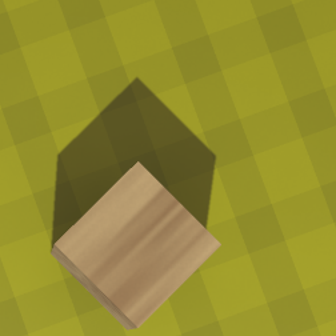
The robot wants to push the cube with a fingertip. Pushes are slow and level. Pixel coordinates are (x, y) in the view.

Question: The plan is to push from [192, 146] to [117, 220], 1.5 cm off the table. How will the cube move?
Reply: It slides, and turns counterclockwise by about 30° (seen from above).
